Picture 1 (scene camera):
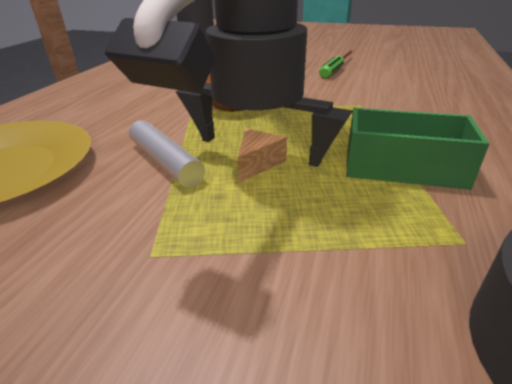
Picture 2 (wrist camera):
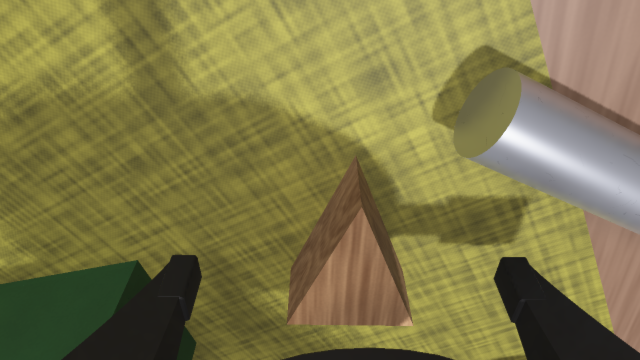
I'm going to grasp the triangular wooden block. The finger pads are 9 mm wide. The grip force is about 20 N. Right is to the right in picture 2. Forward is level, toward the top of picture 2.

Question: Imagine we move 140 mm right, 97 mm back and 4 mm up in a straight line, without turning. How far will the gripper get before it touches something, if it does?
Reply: About 36 mm
